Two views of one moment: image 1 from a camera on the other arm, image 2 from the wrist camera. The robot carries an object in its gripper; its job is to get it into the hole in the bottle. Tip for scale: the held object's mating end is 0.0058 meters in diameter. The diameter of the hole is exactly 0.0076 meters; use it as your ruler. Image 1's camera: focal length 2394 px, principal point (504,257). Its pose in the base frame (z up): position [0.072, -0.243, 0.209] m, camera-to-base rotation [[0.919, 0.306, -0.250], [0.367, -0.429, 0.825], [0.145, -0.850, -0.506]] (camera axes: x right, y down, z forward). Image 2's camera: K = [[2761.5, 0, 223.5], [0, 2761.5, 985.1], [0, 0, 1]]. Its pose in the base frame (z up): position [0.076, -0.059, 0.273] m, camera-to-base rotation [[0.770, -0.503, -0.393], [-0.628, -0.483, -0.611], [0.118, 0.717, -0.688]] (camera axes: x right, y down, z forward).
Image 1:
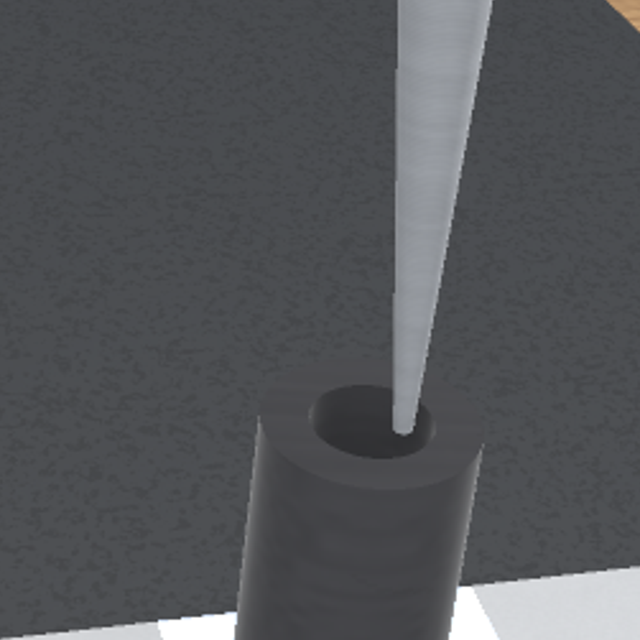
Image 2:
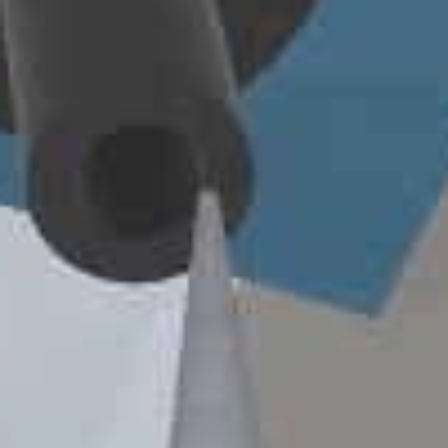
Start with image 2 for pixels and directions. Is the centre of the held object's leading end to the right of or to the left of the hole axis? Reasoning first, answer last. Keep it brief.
Leading end at (208,198), hole at (140,182)
Gap along the axis ≈ 2.0 mm
Pushed straight in, it lands at (204,180)
Its miss has a component of 63.0 px right
Scale that way ≈ 17.04 px/mm
Offset = 63.0 / 17.04 = 3.7 mm
Answer: right
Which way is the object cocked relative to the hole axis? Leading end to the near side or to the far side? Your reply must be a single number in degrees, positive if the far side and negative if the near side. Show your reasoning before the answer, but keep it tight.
If it were straight, the object would be seen about 31° from end-on
It's seen about 30° from end-on
Its back end leans 31 - 30 = 1° to the near side, so its leading end points to the far side
Answer: +1
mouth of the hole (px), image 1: (372,421)
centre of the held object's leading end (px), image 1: (402,429)
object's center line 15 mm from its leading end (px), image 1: (425,195)
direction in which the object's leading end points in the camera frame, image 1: [-0.10, 0.90, 0.43]
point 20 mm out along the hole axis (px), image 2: (176,375)
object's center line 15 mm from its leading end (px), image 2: (212,341)
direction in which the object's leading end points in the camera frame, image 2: [-0.02, -0.72, 0.70]
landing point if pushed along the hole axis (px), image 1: (398,457)
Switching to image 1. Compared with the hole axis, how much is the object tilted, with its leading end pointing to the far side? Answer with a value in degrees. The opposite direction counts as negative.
-5
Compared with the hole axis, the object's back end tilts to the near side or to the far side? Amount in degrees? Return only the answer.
5° to the far side
